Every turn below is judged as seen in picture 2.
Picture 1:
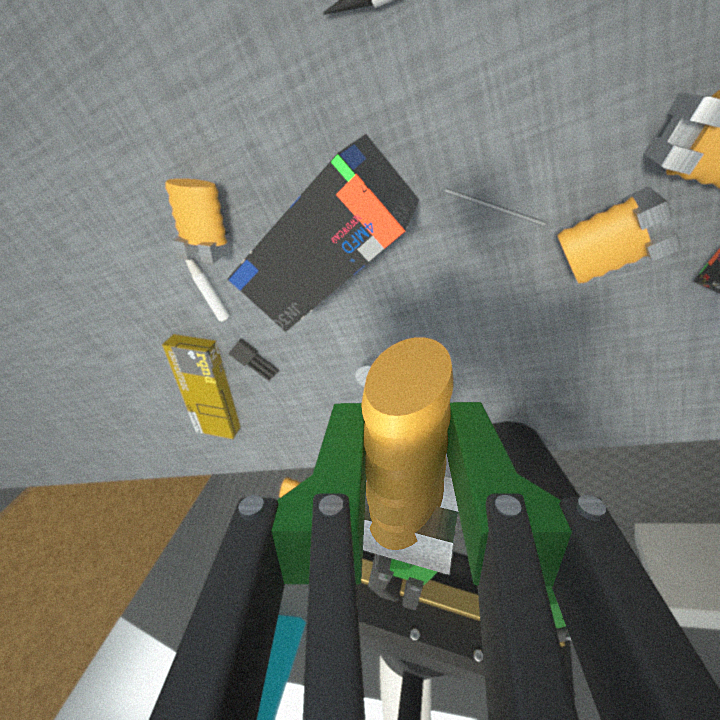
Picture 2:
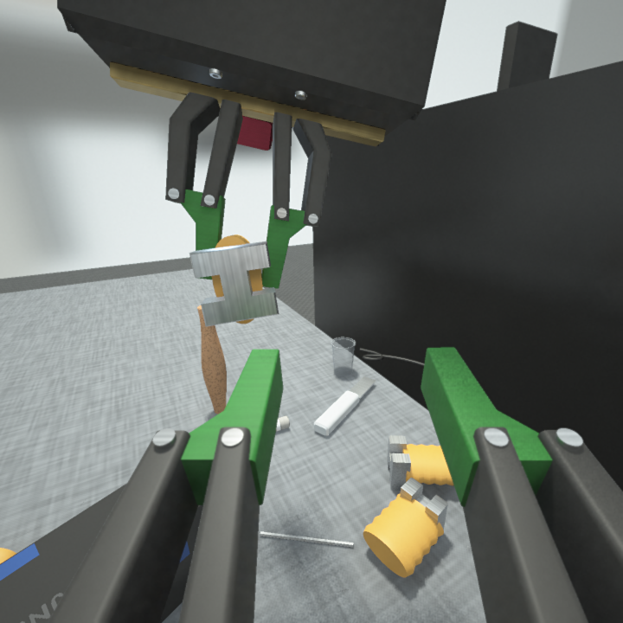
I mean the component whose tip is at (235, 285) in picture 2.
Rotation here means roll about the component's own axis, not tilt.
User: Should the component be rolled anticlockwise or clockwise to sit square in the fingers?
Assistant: clockwise

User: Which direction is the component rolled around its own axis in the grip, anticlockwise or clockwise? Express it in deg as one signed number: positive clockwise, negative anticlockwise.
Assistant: -17
